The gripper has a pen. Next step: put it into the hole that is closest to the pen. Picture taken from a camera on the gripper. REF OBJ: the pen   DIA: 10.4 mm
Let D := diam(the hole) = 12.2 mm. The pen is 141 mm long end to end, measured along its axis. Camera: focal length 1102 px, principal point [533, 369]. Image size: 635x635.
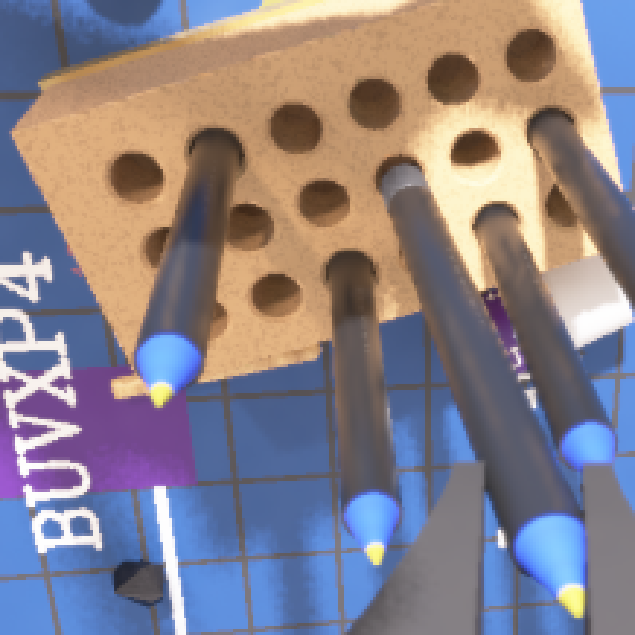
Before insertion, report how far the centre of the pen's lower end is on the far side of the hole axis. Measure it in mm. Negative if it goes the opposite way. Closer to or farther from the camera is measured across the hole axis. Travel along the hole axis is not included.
-6.0
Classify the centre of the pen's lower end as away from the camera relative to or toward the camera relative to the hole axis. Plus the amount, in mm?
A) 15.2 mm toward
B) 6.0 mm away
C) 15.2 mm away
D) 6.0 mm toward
D
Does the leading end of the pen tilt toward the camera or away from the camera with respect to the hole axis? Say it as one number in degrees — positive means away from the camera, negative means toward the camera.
-2
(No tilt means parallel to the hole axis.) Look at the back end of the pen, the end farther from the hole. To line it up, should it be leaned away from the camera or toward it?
Toward it
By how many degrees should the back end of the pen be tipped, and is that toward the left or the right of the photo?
3°, toward the left.
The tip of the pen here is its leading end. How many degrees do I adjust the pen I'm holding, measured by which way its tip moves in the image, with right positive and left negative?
3°
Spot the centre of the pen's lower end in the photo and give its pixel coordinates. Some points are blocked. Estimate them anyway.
[403, 185]
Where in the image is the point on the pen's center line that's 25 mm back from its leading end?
[421, 228]
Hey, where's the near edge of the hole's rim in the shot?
[394, 157]
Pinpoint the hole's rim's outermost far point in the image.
[406, 204]
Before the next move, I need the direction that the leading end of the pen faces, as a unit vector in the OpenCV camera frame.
[-0.24, -0.48, 0.84]
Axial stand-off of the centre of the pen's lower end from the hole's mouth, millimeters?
21.0 mm
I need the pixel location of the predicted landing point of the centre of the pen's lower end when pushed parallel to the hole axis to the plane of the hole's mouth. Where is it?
[396, 156]
